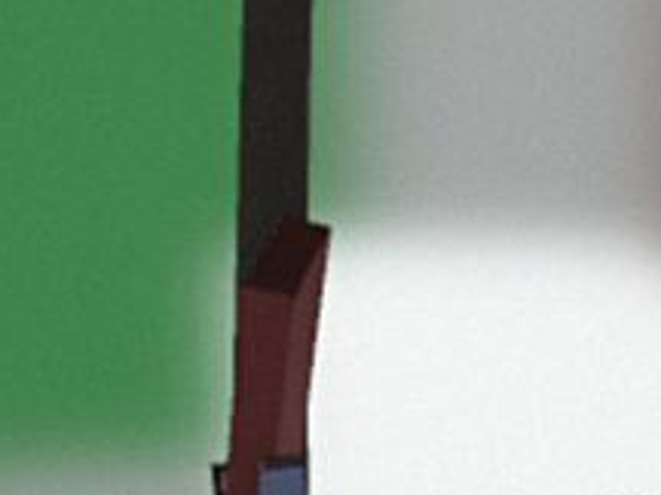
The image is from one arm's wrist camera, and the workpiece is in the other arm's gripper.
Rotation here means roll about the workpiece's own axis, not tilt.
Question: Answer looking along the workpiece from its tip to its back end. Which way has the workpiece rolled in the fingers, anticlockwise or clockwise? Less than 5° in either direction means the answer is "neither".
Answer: clockwise
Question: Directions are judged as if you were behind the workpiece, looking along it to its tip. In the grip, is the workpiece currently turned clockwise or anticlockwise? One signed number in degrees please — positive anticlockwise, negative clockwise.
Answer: 26.3
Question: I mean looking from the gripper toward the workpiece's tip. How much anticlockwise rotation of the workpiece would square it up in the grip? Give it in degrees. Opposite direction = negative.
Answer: -26.3
